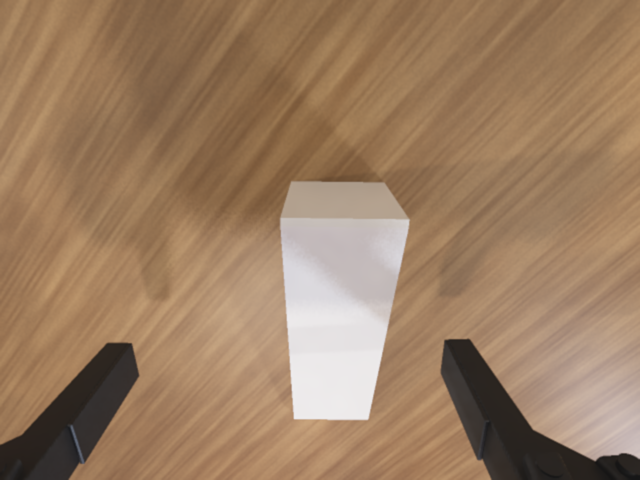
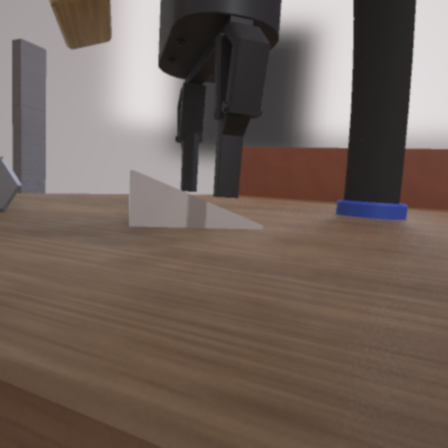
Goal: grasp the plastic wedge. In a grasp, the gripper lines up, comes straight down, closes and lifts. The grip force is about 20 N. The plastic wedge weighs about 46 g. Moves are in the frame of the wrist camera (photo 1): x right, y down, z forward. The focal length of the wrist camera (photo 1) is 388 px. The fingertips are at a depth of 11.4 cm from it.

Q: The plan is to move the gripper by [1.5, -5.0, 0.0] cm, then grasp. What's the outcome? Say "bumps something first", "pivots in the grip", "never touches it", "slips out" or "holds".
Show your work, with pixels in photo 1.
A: Open fingertips: [189, 189] and [494, 185]
Their height above the table: 0.4 cm
Way in: clear.
The fingers overlap it by 3.1 cm from their tips.
Width at the pads: 2.8 cm
Once gripped, the pads press on it head-on.
Weight: about 46 g
Center of mass: [336, 296], 3.2 cm horizontally from the middle of where it's gripped
The pads can hold that.
Answer: holds
